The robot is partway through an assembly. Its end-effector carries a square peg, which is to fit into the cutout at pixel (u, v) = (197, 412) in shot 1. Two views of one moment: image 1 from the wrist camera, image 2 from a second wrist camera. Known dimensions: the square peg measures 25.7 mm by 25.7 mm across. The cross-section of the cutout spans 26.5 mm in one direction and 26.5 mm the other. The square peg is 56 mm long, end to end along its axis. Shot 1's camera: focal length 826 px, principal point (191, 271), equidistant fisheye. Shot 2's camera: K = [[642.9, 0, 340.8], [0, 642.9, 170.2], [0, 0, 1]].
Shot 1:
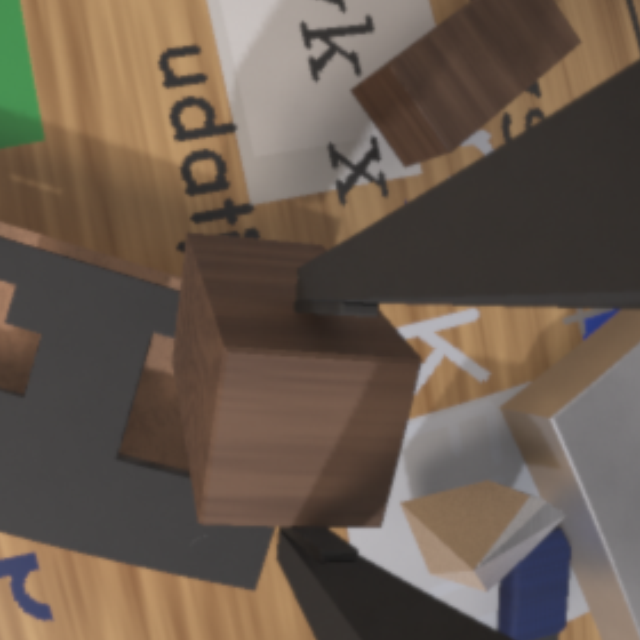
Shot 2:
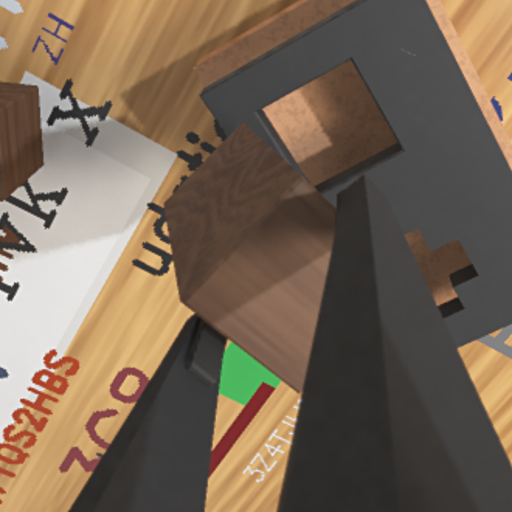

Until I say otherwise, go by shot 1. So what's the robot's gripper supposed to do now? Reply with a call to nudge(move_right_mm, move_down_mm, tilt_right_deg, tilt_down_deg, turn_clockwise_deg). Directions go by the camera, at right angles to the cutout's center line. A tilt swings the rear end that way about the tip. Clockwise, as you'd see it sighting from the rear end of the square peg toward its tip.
nudge(-6.6, 22.6, 6, -19, 13)
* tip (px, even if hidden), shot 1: (246, 302)
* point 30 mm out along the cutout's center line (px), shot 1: (233, 436)
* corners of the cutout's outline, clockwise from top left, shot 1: (154, 333), (274, 367), (239, 487), (118, 457)
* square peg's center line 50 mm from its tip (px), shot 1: (300, 424)
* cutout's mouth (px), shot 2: (330, 131)
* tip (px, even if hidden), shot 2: (243, 197)
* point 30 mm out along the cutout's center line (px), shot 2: (328, 180)
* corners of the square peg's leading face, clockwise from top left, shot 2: (242, 124), (314, 193), (243, 267), (166, 202)
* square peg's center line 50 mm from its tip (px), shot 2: (291, 275)
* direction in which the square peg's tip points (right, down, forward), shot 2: [-0.30, -0.22, 0.93]
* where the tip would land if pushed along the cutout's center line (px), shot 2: (250, 175)
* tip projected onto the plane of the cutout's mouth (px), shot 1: (228, 302)
